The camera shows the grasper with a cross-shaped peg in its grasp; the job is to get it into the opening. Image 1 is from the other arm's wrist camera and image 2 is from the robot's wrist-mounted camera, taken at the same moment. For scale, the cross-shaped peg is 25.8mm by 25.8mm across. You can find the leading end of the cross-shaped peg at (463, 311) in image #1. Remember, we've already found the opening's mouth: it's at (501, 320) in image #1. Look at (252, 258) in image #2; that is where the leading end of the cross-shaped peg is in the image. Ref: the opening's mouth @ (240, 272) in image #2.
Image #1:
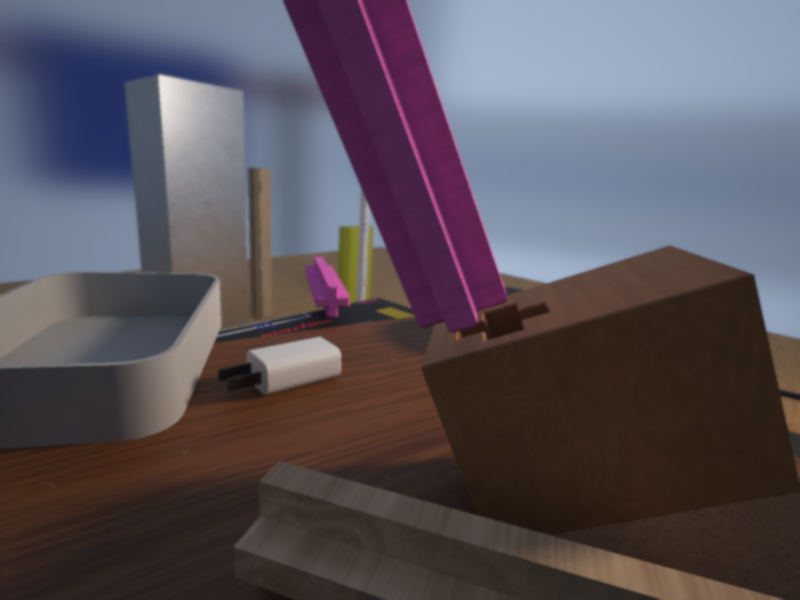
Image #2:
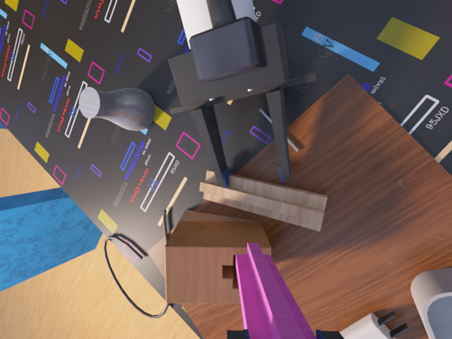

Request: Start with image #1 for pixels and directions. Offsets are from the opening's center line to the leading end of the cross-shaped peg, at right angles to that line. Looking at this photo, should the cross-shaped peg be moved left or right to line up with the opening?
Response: It should be moved right.
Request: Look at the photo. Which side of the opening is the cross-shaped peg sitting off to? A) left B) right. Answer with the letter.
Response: A
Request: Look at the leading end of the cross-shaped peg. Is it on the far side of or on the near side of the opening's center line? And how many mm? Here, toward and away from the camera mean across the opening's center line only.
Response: 16.4 mm to the near side
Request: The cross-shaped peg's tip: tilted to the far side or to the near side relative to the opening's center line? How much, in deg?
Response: 8° to the far side
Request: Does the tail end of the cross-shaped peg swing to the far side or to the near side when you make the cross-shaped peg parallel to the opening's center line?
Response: Far side
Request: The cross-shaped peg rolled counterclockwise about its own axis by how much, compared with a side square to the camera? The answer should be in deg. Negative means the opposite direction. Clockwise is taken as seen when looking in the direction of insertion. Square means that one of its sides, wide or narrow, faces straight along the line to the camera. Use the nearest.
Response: -7
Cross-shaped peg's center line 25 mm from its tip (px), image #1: (433, 231)
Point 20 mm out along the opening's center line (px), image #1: (482, 262)
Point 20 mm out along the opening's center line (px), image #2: (241, 286)
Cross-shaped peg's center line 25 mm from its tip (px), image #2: (256, 272)
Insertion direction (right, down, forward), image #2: [0.01, -0.11, 0.99]
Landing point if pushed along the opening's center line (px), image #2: (250, 252)
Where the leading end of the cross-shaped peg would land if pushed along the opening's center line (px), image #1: (475, 346)
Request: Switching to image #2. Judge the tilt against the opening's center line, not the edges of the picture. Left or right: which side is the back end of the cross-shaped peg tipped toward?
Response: Right
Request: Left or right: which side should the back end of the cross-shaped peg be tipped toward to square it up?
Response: Left
